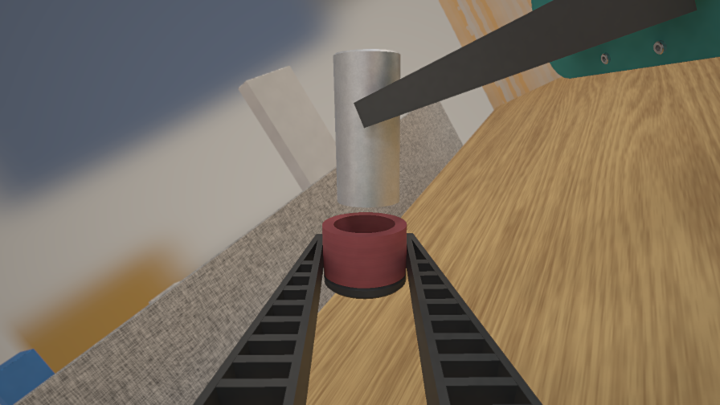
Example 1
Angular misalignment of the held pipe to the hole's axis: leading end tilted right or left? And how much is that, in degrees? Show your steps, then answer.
Leading end at [368, 200]
50 mm back along its center line: [367, 83]
If it were straight, that would be at [367, 83]
The difference has a component of 0.5 px left
At about 2.39 px/mm, that's 0.5 / 2.39 = 0.2 mm
Its back end leans asin(0.2 / 50) = 0° that way
Final answer: 0°
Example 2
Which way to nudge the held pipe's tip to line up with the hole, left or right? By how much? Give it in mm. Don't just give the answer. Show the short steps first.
Leading end at [368, 200], hole at [364, 223]
Gap along the axis ≈ 11.0 mm
Pushed straight in, it lands at [368, 223]
Its miss has a component of 4.2 px right
Scale that way ≈ 2.2 px/mm
Offset = 4.2 / 2.2 = 1.9 mm
Final answer: 1.9 mm left
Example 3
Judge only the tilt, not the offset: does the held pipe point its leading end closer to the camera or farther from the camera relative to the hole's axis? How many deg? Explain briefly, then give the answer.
If it were straight, the held pipe would be seen about 76° from end-on
It's seen about 78° from end-on
Its back end leans 78 - 76 = 2° farther from the camera, so its leading end points closer to the camera
Final answer: 2° closer
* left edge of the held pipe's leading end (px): [337, 200]
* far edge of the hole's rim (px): [364, 215]
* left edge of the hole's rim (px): [333, 223]
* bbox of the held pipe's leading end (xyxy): [337, 194, 399, 207]
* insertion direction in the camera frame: [0.01, 0.97, 0.24]
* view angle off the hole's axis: 73°
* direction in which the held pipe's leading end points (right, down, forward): [0.02, 0.98, 0.22]
